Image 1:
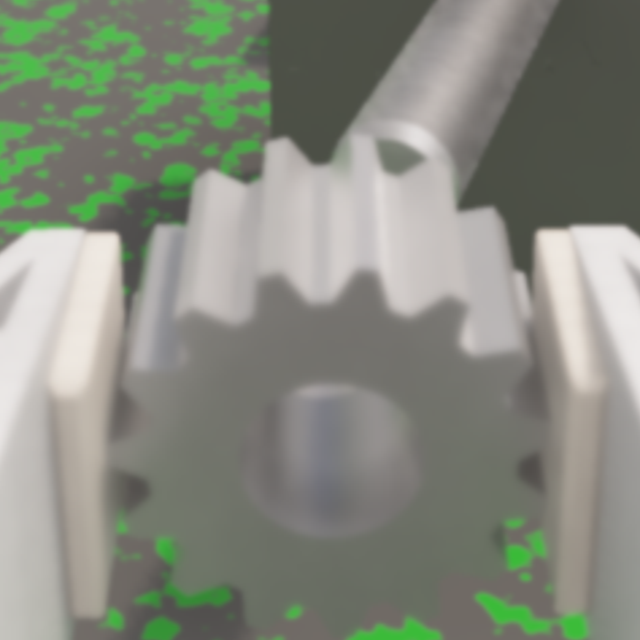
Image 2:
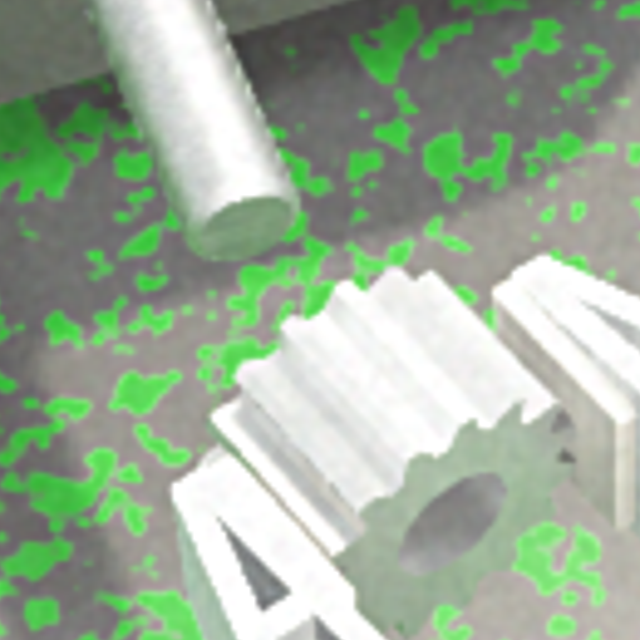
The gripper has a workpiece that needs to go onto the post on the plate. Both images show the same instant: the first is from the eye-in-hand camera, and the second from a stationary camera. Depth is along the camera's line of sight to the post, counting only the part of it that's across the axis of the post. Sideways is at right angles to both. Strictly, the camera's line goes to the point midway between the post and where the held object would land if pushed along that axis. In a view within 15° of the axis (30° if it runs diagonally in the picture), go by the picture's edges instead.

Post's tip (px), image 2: (246, 227)
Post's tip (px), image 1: (390, 187)

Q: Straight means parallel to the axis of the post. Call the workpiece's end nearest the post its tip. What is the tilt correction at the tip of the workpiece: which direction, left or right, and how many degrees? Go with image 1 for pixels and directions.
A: Right, 15.3°

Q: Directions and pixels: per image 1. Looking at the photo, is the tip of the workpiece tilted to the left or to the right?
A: To the left.
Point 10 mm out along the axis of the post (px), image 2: (289, 323)

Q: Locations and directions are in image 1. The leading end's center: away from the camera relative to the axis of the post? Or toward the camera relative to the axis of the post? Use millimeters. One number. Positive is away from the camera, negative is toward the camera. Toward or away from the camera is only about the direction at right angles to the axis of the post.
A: -0.4
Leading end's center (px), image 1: (330, 309)
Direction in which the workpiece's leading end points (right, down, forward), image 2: [-0.65, -0.60, 0.46]
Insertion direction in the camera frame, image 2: [-0.41, -0.70, 0.59]
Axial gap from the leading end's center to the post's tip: 17.1 mm
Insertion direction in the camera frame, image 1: [0.28, -0.38, 0.88]
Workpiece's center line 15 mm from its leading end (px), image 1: (332, 460)
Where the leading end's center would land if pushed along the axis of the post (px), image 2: (255, 224)
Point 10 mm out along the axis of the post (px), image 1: (351, 254)
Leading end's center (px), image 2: (329, 391)
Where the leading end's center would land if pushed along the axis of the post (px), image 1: (400, 188)
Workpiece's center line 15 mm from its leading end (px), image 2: (451, 522)

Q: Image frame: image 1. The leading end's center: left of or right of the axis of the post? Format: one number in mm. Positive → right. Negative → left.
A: 0.6
